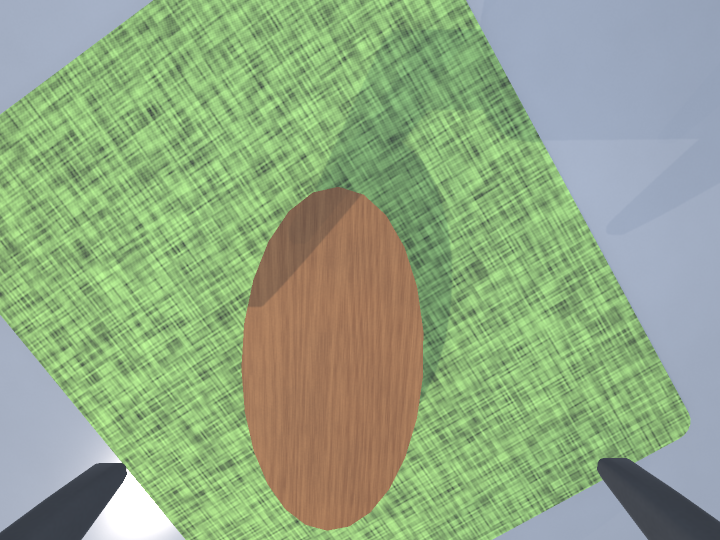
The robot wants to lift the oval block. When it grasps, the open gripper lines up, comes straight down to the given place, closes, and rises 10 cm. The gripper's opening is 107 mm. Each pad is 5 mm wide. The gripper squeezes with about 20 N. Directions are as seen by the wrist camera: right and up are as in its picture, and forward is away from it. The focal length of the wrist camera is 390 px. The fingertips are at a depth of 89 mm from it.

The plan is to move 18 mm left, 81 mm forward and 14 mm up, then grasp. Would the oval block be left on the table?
No.
